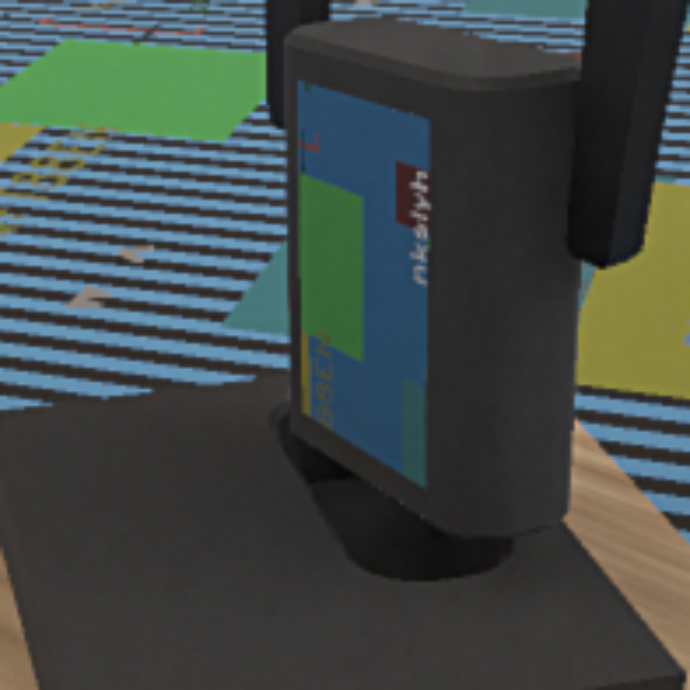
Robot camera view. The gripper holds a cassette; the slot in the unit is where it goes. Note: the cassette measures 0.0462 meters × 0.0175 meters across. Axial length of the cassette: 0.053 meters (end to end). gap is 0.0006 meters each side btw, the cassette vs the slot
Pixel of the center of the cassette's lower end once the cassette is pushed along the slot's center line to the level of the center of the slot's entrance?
(419, 495)

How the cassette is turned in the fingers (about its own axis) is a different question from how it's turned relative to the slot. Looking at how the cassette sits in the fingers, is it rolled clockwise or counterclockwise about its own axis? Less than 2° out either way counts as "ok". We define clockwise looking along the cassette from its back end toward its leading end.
Clockwise

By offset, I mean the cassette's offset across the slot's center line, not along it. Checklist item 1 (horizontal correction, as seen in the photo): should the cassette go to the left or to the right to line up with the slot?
Left

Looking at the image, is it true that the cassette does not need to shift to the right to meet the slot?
Yes

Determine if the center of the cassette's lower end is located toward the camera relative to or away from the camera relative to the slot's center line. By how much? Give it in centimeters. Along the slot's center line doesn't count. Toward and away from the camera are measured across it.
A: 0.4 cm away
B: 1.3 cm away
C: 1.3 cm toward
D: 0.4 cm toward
D

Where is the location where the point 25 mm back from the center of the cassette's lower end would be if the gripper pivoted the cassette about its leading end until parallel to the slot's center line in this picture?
(431, 288)

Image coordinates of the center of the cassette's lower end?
(420, 470)

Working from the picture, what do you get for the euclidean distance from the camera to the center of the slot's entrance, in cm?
23.2 cm

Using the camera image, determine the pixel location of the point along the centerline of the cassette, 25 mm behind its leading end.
(422, 279)

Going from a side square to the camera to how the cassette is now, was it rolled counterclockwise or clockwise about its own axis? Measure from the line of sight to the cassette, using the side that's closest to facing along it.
Counterclockwise

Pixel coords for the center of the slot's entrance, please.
(383, 475)

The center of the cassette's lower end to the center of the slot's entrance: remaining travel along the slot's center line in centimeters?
0.4 cm

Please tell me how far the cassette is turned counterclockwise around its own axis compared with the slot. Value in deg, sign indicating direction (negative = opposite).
13

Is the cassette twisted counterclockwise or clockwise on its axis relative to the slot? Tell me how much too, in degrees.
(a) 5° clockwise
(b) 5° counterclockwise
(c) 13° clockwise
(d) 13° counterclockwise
d

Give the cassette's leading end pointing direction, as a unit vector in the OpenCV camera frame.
[0.06, 0.92, 0.40]

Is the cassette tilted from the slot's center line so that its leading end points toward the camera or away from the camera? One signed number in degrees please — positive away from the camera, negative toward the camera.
-6

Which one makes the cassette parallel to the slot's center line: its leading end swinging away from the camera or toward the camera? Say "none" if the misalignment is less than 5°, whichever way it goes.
Away
